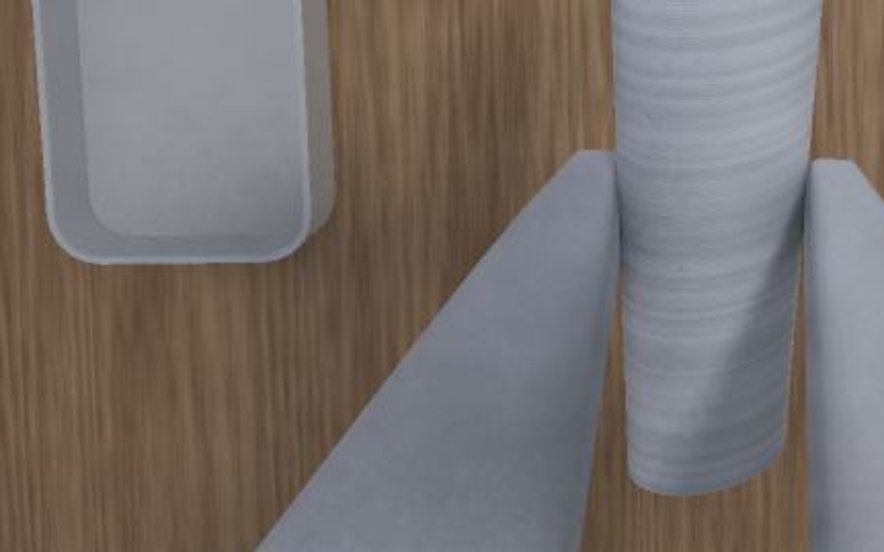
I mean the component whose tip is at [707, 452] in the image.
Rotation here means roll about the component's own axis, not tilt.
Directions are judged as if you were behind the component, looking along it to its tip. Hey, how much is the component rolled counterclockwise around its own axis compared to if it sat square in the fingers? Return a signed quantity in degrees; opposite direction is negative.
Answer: 18

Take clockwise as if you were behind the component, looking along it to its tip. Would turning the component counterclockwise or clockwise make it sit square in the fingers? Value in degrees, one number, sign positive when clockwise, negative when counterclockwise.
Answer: 18

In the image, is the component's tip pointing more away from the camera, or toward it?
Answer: Away
